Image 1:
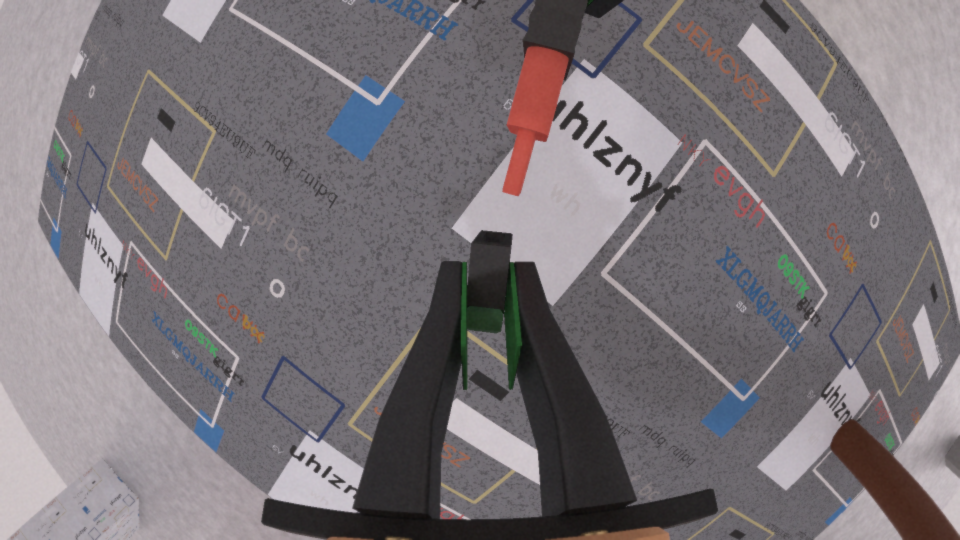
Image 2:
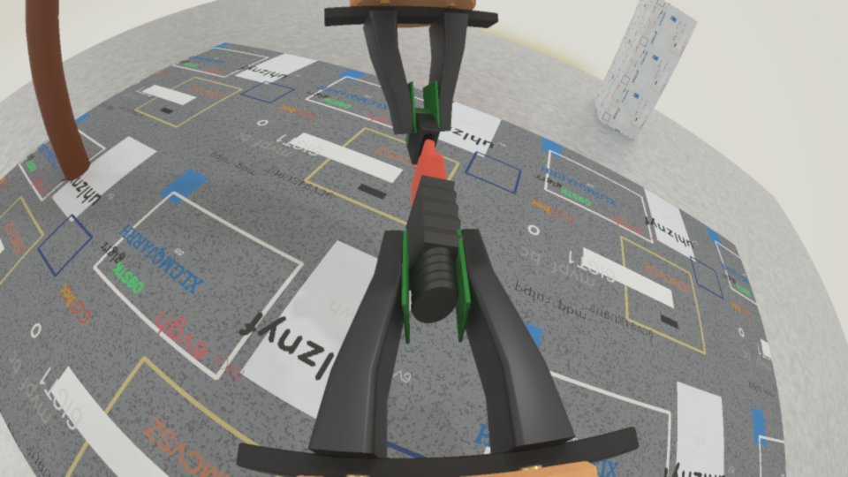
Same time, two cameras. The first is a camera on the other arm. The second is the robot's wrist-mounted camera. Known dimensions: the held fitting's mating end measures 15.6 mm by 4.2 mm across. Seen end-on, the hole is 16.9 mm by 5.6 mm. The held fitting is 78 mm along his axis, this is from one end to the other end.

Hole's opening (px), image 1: (494, 236)
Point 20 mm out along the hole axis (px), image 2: (434, 173)
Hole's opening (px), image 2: (425, 148)

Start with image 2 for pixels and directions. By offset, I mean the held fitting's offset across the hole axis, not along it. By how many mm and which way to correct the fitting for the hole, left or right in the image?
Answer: 1 mm right

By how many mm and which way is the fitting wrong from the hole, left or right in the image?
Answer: 1 mm left
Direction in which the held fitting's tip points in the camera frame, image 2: [-0.03, -0.73, 0.69]
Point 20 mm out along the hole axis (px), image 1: (501, 163)

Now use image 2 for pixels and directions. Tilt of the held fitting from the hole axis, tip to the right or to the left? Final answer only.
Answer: Right

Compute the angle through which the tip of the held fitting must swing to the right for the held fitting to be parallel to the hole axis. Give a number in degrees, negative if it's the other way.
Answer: -8

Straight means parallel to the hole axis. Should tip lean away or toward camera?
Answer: toward
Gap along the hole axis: 13 mm
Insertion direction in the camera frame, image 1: [-0.09, 0.96, 0.25]
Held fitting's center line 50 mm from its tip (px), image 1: (559, 14)
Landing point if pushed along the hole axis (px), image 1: (506, 241)

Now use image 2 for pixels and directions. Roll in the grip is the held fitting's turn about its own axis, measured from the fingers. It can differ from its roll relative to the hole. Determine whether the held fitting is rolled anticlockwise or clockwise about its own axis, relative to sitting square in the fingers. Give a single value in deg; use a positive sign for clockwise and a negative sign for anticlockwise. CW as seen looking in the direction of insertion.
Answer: 14
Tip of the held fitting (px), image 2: (425, 153)

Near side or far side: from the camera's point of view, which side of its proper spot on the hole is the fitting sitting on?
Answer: Near side

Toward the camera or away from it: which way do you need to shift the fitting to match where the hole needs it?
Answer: Away
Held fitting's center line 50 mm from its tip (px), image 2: (430, 234)
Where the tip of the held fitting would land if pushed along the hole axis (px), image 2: (420, 139)
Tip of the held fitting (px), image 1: (511, 193)
